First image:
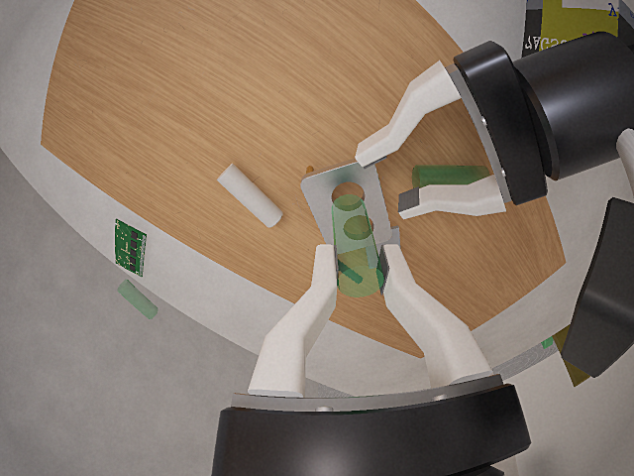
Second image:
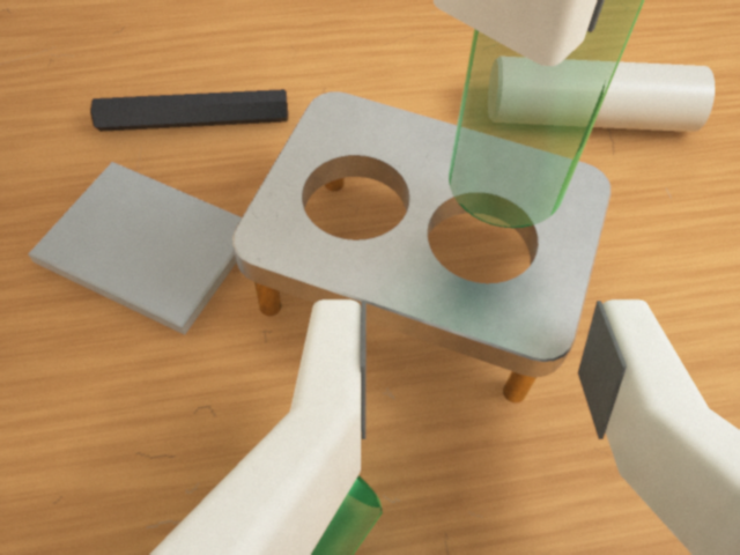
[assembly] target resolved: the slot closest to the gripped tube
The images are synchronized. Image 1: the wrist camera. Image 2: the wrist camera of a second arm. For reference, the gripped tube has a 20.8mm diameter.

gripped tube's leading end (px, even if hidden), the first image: (348, 208)
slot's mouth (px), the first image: (348, 197)
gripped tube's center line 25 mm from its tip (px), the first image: (352, 233)
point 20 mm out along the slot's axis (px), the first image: (351, 213)
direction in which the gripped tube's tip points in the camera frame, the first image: [0.00, -0.63, 0.78]
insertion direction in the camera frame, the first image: [0.01, -0.62, 0.78]
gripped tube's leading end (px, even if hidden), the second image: (505, 184)
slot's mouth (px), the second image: (482, 236)
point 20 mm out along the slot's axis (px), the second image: (502, 169)
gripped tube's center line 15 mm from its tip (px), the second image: (522, 125)
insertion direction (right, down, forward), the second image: [-0.03, 0.52, 0.85]
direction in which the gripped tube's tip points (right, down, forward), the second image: [-0.02, 0.52, 0.86]
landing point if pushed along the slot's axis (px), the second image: (490, 234)
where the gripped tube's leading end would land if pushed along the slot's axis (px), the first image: (346, 195)
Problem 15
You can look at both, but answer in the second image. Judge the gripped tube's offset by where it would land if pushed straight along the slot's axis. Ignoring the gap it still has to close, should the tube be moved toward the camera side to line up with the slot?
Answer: Yes
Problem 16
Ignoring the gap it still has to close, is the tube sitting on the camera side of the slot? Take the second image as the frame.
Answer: No
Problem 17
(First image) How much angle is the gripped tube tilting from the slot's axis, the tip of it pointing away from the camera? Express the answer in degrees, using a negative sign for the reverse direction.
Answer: -1
